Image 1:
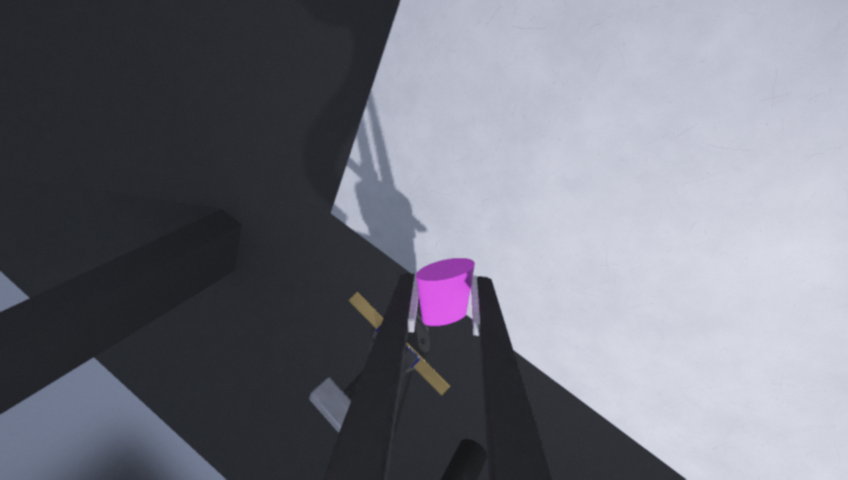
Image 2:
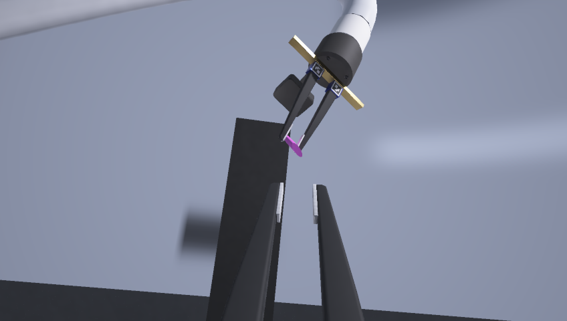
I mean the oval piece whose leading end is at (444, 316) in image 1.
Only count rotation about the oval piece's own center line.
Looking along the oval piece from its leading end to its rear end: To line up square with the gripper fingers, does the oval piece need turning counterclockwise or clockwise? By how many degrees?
16 degrees counterclockwise

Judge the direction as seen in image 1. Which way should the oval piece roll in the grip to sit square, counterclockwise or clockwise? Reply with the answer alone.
Clockwise

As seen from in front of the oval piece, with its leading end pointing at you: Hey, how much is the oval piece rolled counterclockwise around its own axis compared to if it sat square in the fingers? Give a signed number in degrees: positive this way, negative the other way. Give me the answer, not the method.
-16
